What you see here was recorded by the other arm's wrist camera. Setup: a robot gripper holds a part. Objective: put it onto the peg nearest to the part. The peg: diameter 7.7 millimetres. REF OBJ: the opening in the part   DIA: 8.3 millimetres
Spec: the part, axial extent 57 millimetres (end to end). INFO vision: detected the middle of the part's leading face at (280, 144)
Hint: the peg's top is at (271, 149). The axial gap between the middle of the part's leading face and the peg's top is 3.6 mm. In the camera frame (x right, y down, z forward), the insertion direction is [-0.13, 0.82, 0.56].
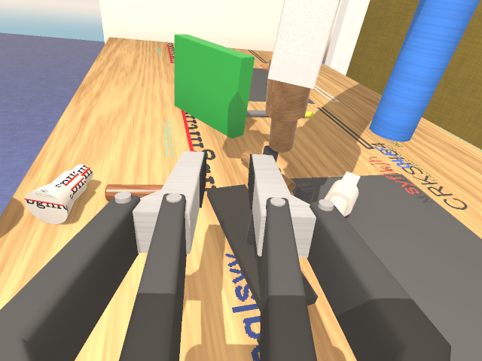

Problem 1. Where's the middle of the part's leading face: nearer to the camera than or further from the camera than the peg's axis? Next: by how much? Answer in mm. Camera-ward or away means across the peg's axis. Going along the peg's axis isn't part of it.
Nearer, 0.5 mm

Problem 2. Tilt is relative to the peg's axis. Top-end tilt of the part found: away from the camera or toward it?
The top end is tilted 15° toward the camera.

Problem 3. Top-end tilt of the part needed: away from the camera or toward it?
The top end needs tilting 15° away from the camera.

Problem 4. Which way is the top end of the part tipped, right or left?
It's tipped left.

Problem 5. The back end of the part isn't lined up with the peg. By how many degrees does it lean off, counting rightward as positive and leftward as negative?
-4°
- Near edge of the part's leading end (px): (279, 152)
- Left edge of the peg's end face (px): (264, 147)
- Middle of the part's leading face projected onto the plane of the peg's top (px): (279, 151)
